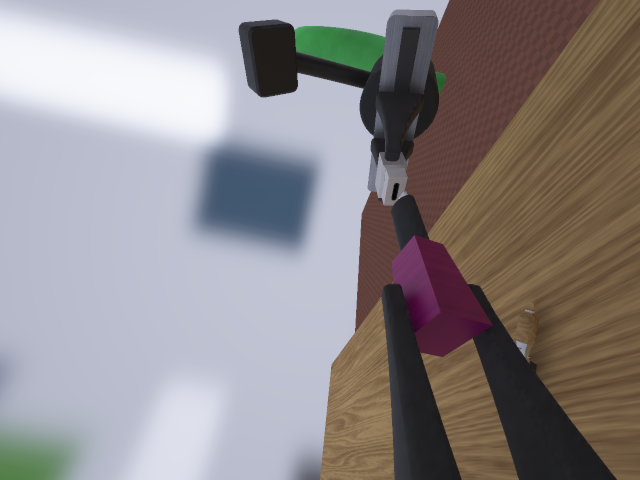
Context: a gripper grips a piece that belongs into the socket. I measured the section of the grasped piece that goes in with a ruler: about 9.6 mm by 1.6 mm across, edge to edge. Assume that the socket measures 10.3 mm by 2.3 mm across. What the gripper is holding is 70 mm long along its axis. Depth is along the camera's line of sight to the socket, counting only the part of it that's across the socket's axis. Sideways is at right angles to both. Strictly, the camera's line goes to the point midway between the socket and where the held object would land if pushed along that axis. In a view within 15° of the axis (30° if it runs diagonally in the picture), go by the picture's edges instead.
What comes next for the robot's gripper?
Roll the piece 22° anticlockwise, as seen from its back end. Shift the piece 1.2 mm to the left and 3.1 mm away from the viewer. Then push it straight in.
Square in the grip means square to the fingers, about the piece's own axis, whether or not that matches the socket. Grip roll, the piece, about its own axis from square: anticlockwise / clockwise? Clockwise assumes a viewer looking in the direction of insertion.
clockwise
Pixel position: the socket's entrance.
(395, 191)
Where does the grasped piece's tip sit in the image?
(400, 198)
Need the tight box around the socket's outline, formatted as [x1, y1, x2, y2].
[391, 183, 399, 200]
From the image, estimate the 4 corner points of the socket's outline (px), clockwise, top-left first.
(394, 183), (399, 183), (395, 200), (391, 200)
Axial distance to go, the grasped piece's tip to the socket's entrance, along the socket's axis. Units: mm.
10.2 mm
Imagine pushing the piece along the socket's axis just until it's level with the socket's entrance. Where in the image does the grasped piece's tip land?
(396, 186)
